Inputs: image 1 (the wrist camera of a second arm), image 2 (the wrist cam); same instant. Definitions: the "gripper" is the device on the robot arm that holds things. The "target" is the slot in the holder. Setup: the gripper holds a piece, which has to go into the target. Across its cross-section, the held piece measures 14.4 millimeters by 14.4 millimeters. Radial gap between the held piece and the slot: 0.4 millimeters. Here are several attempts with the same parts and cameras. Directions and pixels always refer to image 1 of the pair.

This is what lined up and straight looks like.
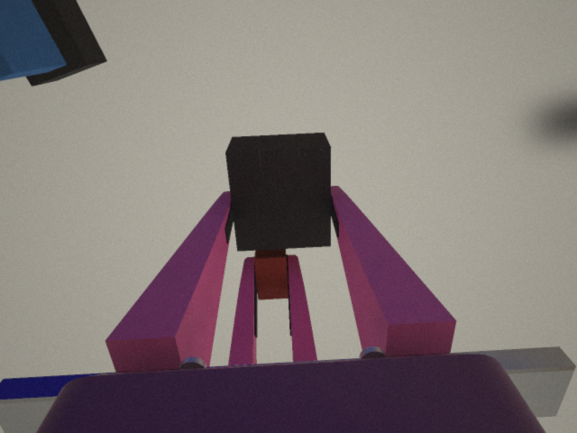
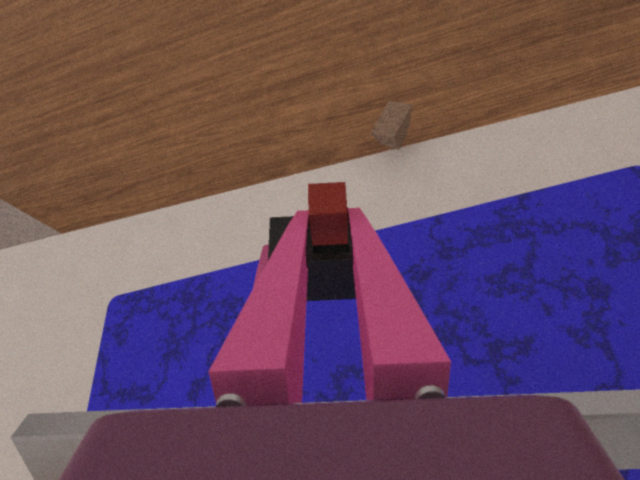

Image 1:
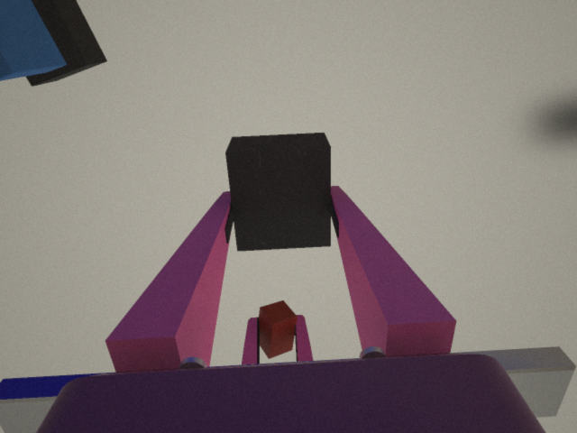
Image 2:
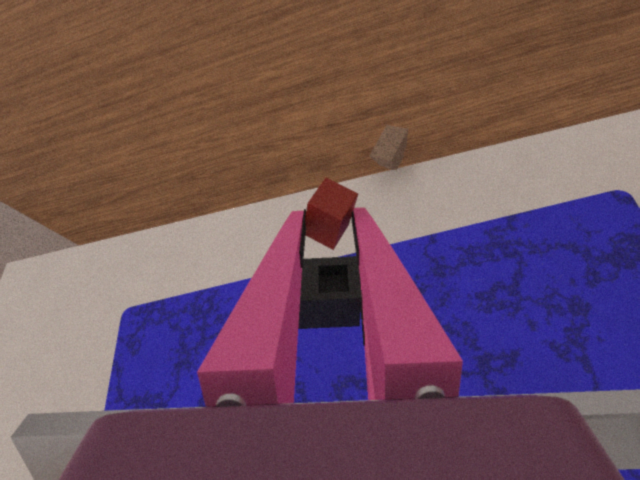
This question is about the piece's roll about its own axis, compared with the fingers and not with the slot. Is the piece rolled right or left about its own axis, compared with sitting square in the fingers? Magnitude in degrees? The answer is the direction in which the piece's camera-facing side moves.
29.9° right
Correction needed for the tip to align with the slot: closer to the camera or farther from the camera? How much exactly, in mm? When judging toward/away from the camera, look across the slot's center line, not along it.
1.8 mm closer
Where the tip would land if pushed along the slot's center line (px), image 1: [273, 235]

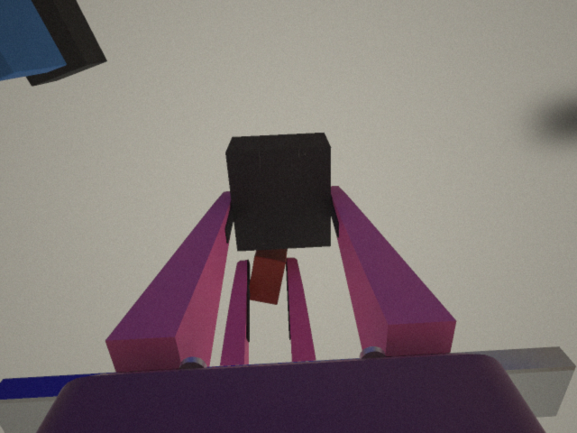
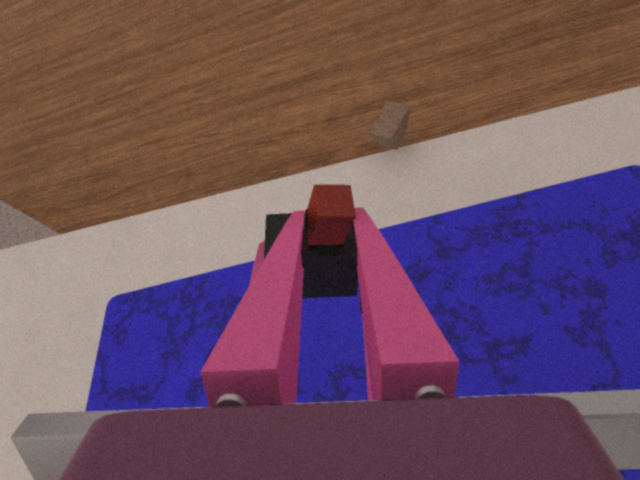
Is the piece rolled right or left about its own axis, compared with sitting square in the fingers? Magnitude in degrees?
4.5° left
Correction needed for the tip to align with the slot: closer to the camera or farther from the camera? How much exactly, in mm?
1.6 mm farther
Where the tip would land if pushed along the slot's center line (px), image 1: [270, 239]

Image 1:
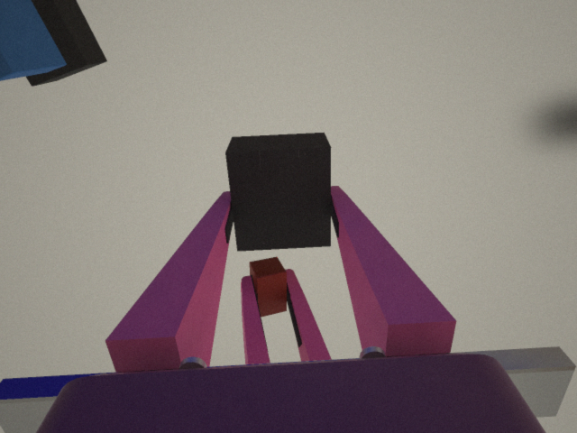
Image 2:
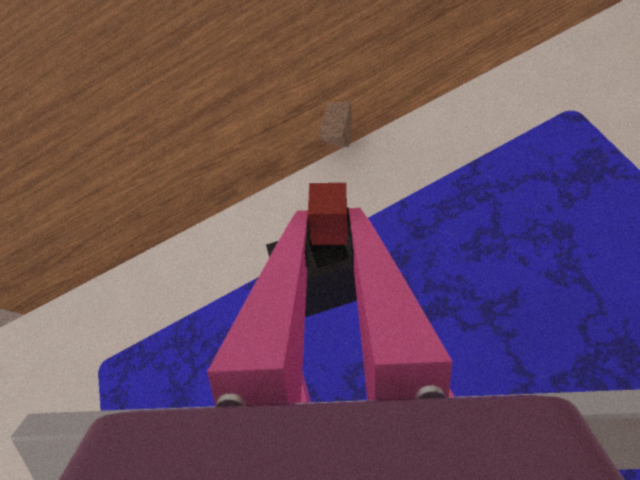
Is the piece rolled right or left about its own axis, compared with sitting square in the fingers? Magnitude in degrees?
2.9° right
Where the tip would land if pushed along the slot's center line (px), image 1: [265, 237]

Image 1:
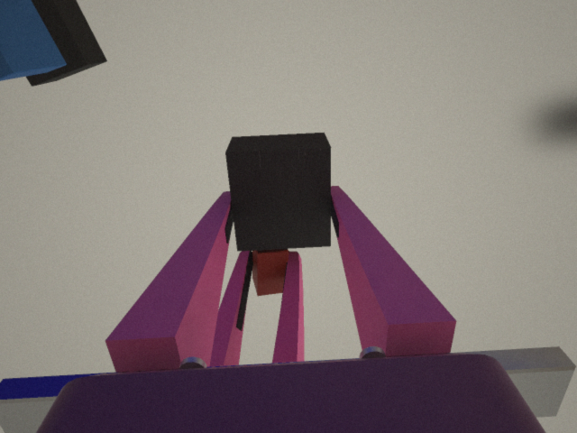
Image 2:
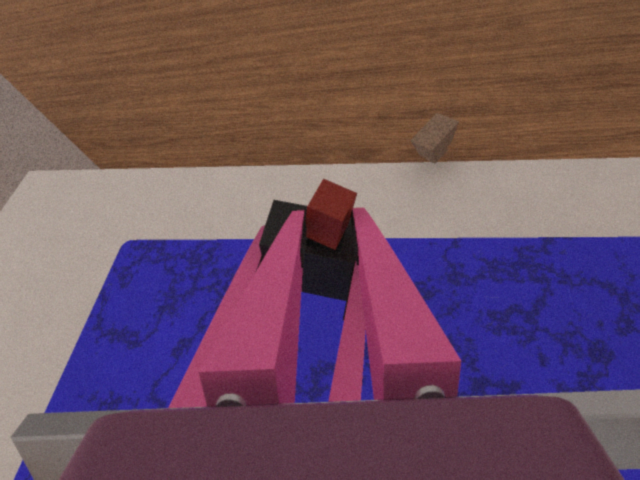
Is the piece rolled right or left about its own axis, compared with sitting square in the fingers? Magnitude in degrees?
26.3° right
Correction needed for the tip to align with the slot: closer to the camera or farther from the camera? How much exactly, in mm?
0.1 mm farther
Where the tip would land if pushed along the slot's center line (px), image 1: [269, 237]

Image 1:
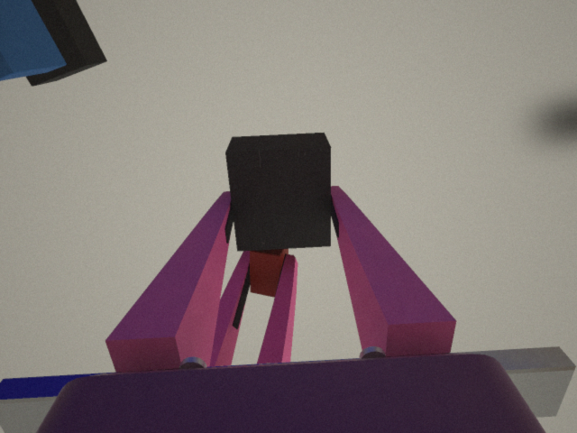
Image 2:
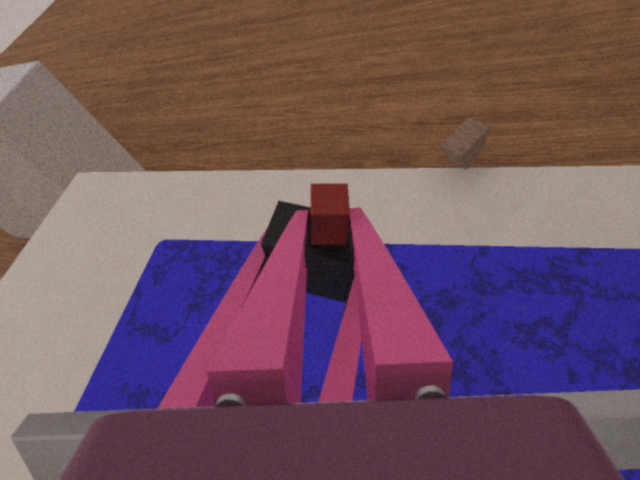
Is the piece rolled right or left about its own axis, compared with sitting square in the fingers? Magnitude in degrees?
0.1° right
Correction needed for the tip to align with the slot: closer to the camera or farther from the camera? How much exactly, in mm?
0.1 mm closer
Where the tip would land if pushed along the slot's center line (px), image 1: [269, 237]
